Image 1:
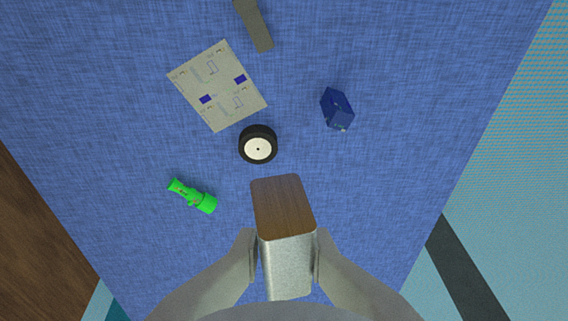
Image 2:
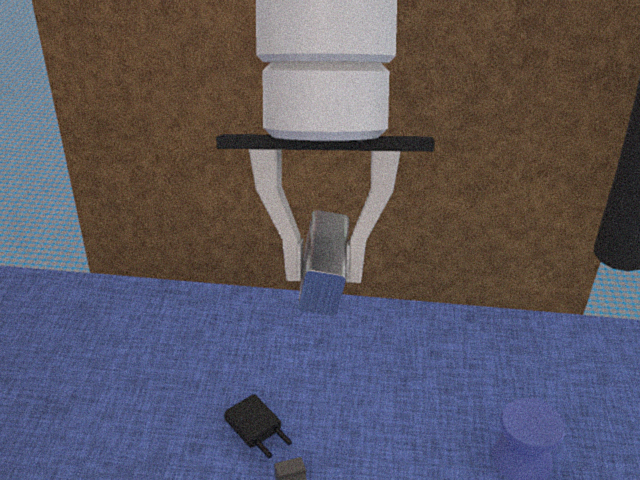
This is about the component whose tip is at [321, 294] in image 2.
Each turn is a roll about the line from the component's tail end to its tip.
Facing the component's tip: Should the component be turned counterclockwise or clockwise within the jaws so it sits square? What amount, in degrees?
12 degrees counterclockwise
